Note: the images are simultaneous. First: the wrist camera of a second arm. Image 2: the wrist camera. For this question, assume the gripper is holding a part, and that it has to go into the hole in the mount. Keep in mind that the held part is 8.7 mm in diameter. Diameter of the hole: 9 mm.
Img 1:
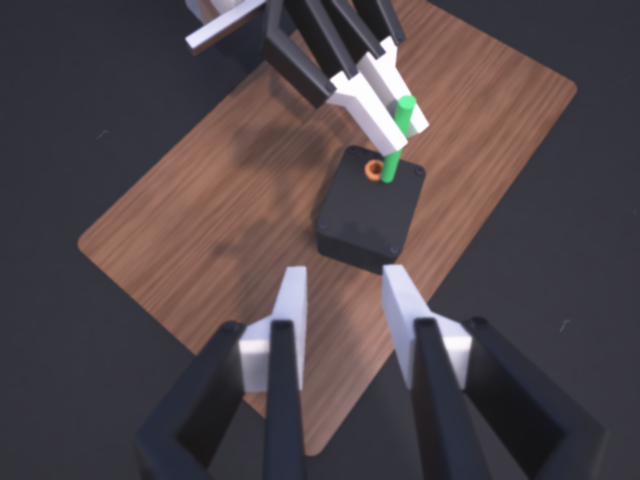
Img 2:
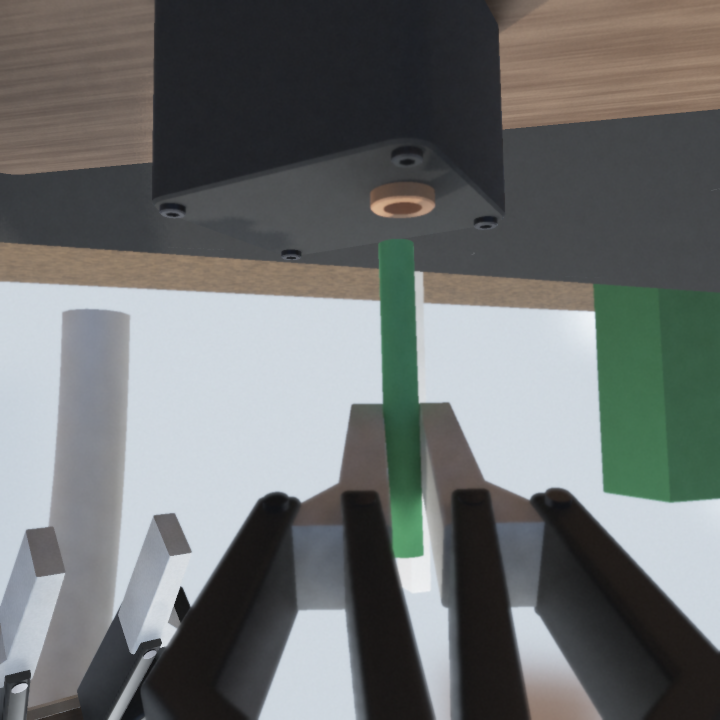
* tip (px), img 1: [386, 176]
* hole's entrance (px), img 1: [375, 168]
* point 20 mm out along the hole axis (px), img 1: [379, 153]
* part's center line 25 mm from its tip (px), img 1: [392, 156]
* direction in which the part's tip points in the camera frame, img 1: [0.03, 0.35, 0.94]
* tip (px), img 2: [396, 244]
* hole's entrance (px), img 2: [402, 208]
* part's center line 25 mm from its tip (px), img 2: [398, 344]
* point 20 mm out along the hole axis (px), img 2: [404, 293]
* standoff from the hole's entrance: 5 mm
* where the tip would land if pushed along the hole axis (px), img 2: [395, 223]
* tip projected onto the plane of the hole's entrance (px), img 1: [385, 180]

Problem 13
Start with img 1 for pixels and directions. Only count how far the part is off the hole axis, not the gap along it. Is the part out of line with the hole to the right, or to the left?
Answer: right

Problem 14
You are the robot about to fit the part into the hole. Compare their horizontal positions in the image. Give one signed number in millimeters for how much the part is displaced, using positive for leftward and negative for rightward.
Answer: -9 mm

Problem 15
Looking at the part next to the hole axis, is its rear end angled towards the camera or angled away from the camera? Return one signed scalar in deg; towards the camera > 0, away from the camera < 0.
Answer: -1

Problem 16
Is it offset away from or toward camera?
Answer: Toward

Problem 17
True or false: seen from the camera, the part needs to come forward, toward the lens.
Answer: False

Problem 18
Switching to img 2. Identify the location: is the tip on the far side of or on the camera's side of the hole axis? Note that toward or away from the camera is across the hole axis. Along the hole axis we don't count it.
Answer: far side

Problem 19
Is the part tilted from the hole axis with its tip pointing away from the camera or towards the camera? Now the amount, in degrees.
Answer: 2° away

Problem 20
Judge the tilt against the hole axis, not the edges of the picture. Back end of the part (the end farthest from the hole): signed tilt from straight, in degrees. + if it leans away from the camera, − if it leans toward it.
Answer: -2°
